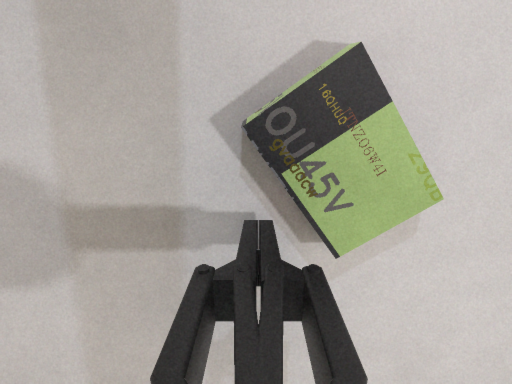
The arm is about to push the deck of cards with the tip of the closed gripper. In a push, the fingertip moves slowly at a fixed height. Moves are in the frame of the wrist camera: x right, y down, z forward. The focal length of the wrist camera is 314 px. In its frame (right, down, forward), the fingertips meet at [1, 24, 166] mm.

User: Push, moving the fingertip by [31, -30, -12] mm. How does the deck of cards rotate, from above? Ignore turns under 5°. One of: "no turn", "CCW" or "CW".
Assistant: no turn

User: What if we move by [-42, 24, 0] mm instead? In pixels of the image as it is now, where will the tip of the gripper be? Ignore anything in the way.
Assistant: [179, 282]
